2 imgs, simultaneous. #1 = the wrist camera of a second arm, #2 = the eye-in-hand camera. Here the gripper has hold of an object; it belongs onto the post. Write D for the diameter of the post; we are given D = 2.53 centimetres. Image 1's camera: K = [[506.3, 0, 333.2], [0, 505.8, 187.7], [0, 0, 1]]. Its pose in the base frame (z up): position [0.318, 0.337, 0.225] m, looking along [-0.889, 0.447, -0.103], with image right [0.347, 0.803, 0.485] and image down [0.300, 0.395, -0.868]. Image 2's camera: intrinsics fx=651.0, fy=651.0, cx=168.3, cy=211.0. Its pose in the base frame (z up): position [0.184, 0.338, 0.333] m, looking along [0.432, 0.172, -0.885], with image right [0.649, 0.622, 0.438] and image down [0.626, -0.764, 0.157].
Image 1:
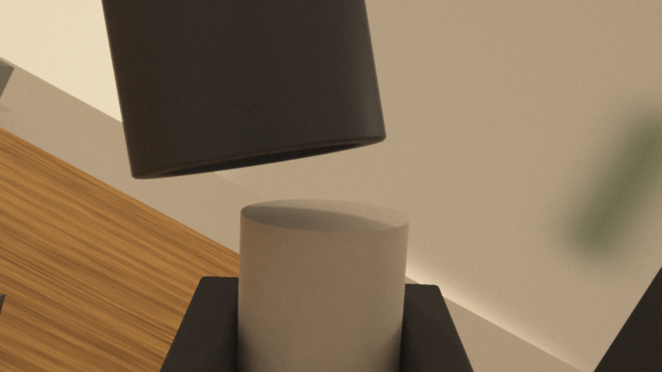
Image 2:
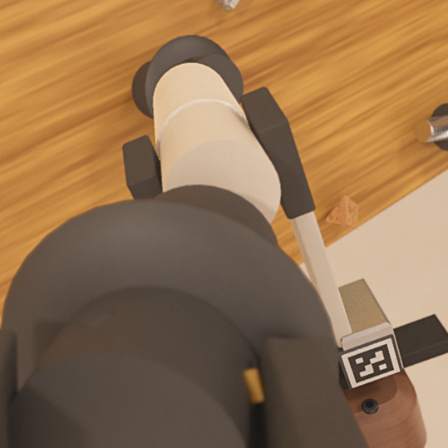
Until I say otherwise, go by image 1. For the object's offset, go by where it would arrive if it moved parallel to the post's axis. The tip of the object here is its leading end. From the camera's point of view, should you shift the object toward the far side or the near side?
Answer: The far side
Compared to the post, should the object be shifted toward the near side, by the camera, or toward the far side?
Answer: Toward the far side, 7.8 mm.
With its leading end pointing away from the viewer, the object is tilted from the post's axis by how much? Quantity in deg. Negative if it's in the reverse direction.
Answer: -7
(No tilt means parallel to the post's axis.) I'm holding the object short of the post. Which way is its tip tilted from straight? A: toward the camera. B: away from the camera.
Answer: A
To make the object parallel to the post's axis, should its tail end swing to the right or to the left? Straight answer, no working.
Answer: Right
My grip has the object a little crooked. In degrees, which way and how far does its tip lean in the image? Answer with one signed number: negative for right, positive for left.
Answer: -11°
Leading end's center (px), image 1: (263, 160)
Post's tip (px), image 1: (325, 213)
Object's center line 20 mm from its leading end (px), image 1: (239, 10)
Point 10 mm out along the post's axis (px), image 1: (328, 147)
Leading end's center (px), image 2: (201, 258)
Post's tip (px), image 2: (222, 196)
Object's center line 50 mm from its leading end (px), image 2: (147, 400)
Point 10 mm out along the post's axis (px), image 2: (227, 213)
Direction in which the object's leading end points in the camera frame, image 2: [0.20, -0.33, 0.92]
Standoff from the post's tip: 8.4 mm
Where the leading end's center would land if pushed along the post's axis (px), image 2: (198, 242)
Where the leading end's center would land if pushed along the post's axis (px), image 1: (261, 221)
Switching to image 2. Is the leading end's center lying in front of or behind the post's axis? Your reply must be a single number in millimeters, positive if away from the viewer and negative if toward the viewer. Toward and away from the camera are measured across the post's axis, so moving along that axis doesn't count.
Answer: 9.3
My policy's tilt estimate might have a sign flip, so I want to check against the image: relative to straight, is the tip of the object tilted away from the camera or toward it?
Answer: The tip is tilted away from the camera.
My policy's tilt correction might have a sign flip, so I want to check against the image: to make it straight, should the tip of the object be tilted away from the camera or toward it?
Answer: The tip should be tilted toward the camera.
